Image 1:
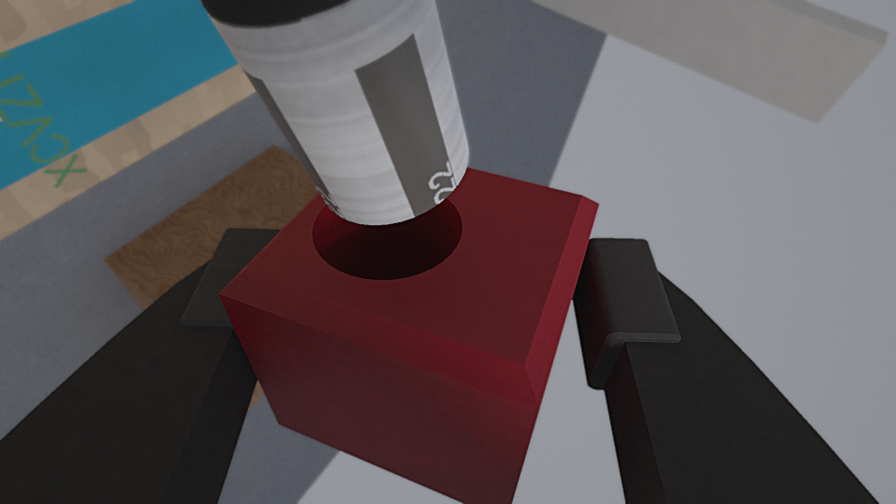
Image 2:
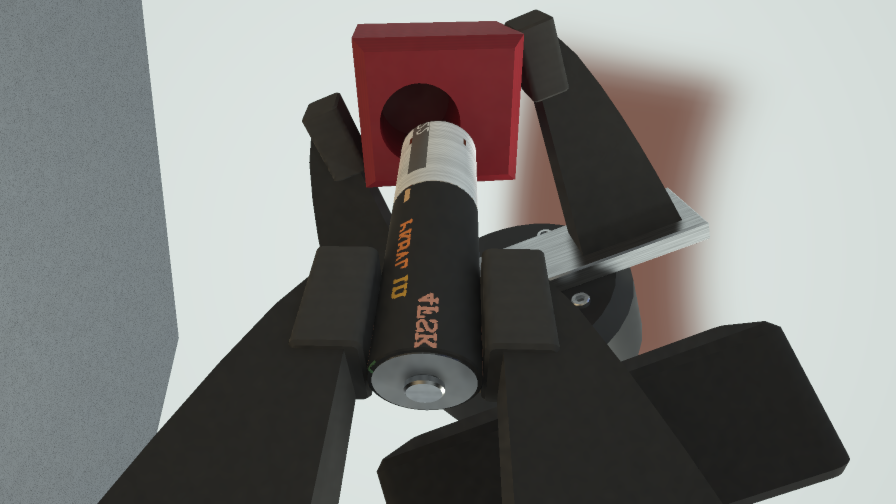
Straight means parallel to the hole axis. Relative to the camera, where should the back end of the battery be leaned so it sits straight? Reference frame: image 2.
Toward the camera
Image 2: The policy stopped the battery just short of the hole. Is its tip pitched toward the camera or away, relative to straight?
Its tip is pitched toward the camera.
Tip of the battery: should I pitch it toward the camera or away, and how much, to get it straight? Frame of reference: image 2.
Away, 13°
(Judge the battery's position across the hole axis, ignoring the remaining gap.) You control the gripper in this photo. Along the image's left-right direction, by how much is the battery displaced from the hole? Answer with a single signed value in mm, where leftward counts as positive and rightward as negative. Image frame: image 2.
-2.1 mm
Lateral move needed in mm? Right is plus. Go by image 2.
-2.1 mm
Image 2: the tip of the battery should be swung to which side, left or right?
left
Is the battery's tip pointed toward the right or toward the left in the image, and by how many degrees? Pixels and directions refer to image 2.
Toward the right, 11°
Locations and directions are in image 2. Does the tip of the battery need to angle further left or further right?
Further left
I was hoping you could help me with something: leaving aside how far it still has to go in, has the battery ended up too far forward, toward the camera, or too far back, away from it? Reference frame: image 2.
back
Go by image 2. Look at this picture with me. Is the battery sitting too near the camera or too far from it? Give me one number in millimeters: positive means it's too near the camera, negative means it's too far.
-3.3 mm
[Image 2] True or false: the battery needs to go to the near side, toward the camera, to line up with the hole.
True
